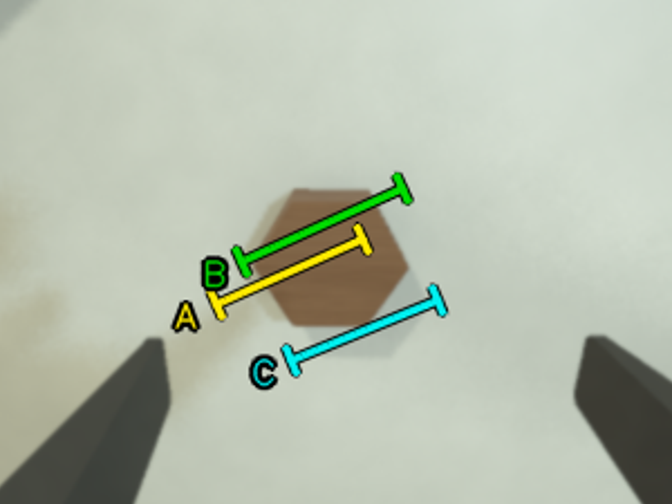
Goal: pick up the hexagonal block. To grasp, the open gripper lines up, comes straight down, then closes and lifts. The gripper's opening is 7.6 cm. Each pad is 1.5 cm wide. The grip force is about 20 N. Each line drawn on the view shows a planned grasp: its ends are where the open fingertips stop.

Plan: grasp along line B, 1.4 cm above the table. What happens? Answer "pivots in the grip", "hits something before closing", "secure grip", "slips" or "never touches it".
secure grip
